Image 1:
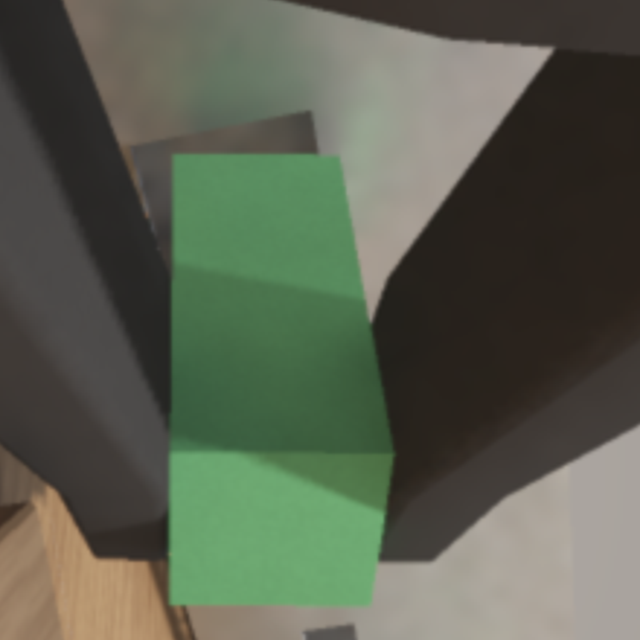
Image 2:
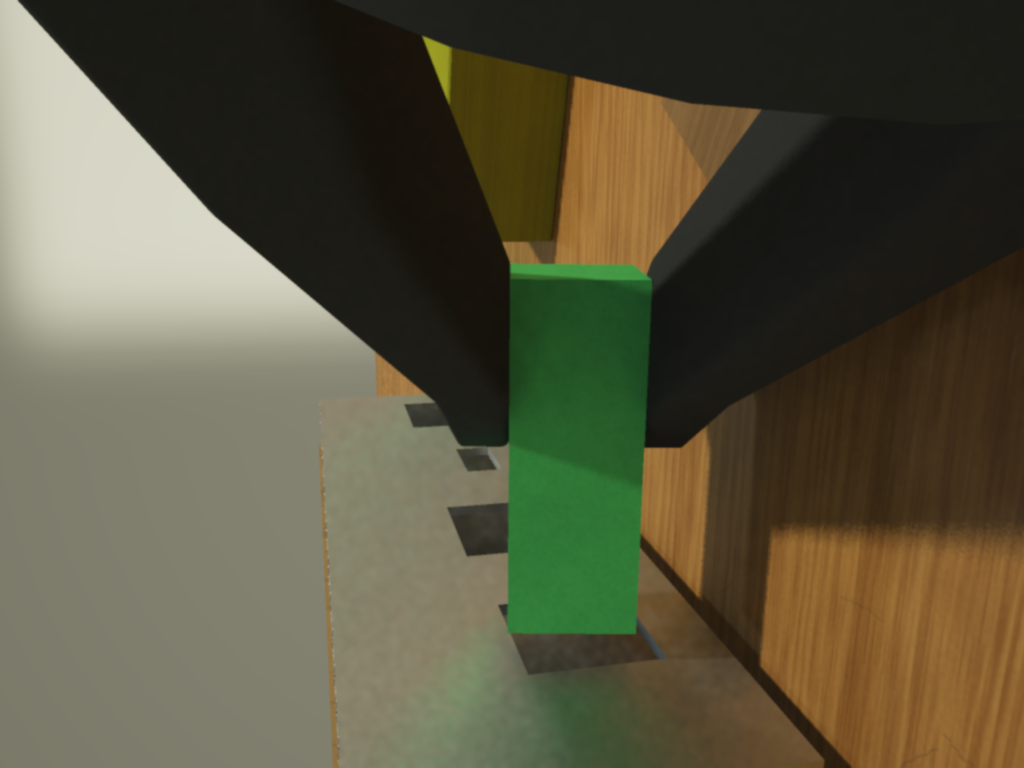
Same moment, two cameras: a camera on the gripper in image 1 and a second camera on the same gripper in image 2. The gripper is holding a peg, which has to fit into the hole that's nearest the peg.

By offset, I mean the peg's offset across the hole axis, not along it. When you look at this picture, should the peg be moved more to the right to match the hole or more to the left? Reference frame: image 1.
left

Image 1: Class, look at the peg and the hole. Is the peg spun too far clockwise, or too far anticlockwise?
clockwise

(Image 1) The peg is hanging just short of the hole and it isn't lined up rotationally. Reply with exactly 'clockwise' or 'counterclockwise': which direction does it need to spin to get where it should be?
counterclockwise
